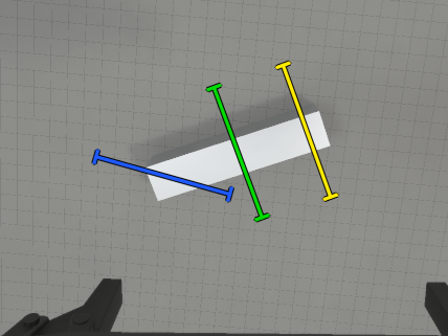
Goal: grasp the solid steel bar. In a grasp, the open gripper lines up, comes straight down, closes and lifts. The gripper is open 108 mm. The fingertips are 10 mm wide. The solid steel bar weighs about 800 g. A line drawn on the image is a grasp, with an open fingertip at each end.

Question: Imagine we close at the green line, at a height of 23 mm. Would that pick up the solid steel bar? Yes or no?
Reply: Yes
